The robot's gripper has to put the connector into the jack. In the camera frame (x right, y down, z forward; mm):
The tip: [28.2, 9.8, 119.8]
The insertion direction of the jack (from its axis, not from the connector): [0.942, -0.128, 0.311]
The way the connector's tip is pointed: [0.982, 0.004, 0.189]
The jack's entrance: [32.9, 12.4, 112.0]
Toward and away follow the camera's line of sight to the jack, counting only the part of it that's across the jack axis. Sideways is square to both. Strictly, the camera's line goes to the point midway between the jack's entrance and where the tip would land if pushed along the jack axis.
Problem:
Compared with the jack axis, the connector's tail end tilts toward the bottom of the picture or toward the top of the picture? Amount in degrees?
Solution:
8.8° up
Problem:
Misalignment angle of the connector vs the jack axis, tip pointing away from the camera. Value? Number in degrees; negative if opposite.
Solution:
-5.9
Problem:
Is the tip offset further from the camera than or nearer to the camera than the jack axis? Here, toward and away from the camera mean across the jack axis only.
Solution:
Further
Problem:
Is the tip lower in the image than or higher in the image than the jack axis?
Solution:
Higher
